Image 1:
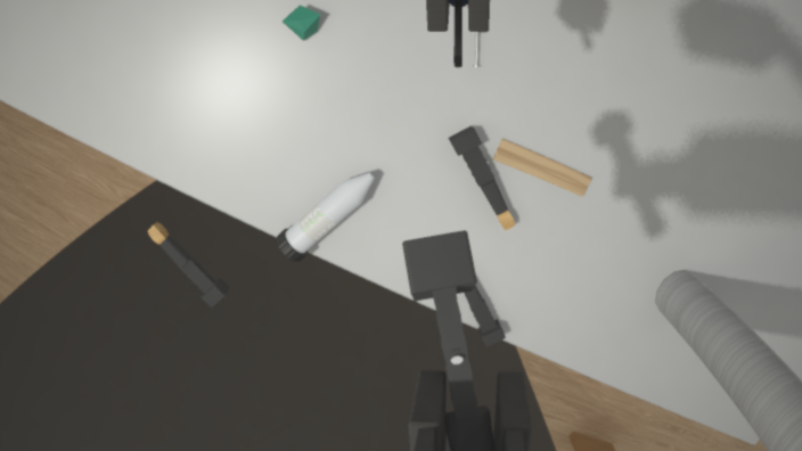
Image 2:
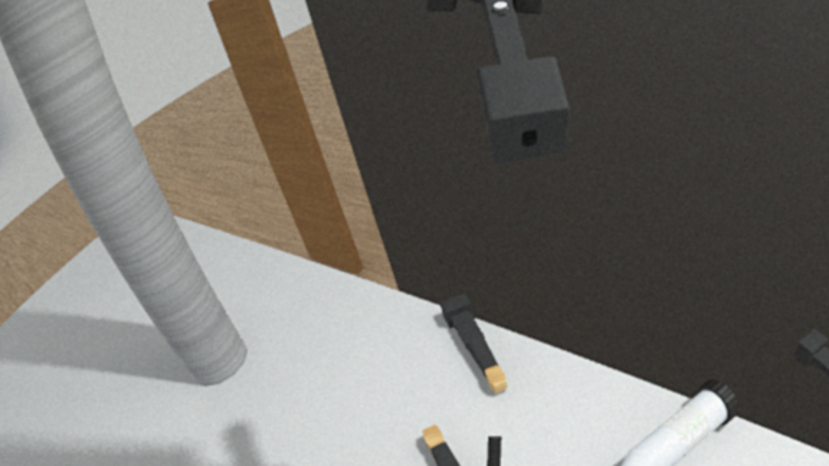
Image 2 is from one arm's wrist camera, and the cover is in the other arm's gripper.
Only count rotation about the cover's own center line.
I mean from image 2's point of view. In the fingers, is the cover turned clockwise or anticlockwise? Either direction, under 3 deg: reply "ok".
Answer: Anticlockwise
